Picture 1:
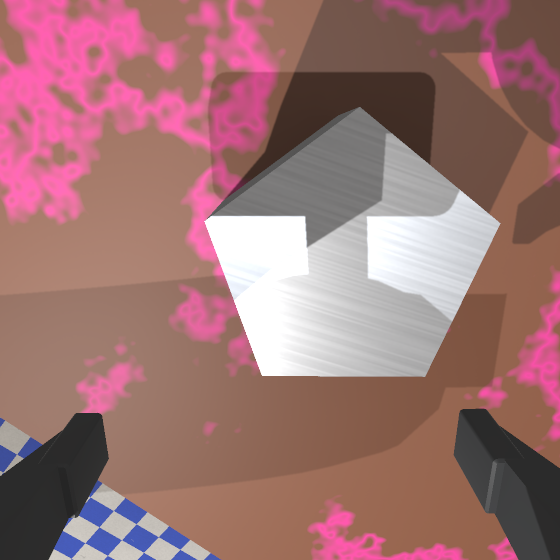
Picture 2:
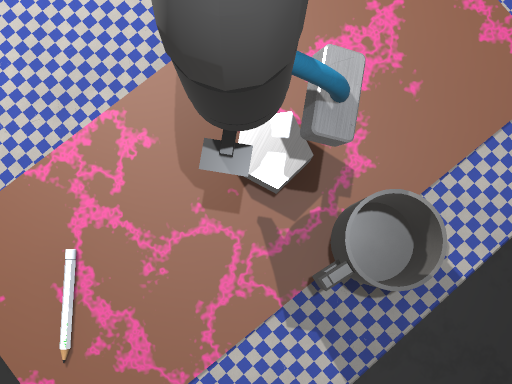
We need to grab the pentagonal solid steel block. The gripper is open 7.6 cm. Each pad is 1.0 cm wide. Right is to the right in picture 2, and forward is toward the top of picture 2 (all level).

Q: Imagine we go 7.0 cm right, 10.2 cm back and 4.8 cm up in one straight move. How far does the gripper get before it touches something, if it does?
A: All the way
